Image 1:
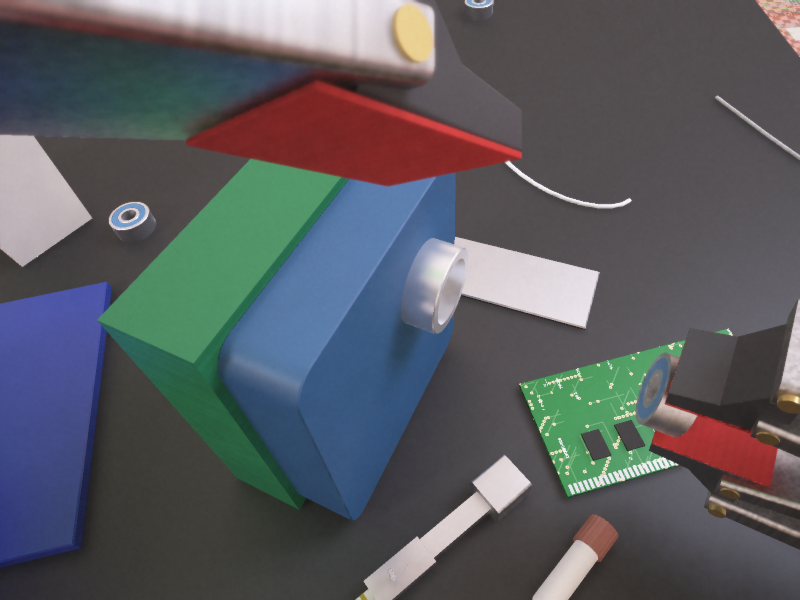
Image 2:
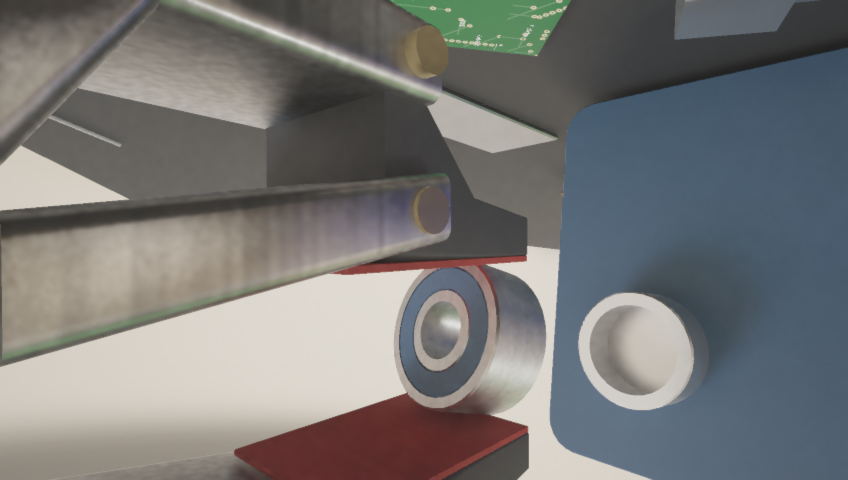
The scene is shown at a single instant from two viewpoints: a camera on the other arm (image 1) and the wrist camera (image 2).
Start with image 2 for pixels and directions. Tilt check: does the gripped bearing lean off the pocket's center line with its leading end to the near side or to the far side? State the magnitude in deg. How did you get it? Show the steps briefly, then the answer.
Leading end at [487, 340]
10 mm back along its center line: [438, 329]
If it were straight, that would be at [440, 341]
The difference has a component of 2.2 px to the far side
At about 5.15 px/mm, that's 2.2 / 5.15 = 0.4 mm
Its back end leans asin(0.4 / 10) = 2° that way, so its leading end points to the near side
Final answer: near side, 2°
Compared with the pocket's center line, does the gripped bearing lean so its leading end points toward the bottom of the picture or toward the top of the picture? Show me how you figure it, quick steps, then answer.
Leading end at [487, 340]
10 mm back along its center line: [438, 329]
If it were straight, that would be at [440, 341]
The difference has a component of 12.0 px toward the top of the picture
At about 7.38 px/mm, that's 12.0 / 7.38 = 1.6 mm
Its back end leans asin(1.6 / 10) = 9° that way, so its leading end points toward the bottom of the picture
Final answer: down
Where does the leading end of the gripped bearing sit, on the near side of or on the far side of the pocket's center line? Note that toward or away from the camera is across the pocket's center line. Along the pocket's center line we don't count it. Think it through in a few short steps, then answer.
Image 2: leading end at [487, 340], pocket at [630, 349]
Image 1: leading end at [652, 388], pocket at [451, 291]
Let g be the gap along the axis, d the offset away from image 2's camera, and s the offset downward in image 2
s ≈ -2.8 mm
In image 2 it looks 19.8 mm out along the axis: 0.41 g + 0.91 d + 0.02 s = 19.8
In image 1 it looks 61.8 mm out along the axis: 0.97 g + 0.1 d - 0.21 s = 61.8
Solving: g = 63.8 mm, d = -6.9 mm
Final answer: near side
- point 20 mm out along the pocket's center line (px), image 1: [512, 312]
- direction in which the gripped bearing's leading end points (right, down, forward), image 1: [-0.93, -0.35, 0.14]
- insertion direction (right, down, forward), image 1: [-0.90, -0.32, 0.30]
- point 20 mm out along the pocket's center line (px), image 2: [590, 351]
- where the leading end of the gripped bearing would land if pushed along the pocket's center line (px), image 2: [658, 336]
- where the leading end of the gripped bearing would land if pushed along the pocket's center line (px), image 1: [443, 314]
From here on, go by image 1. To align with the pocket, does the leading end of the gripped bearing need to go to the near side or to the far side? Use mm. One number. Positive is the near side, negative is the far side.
-0.2
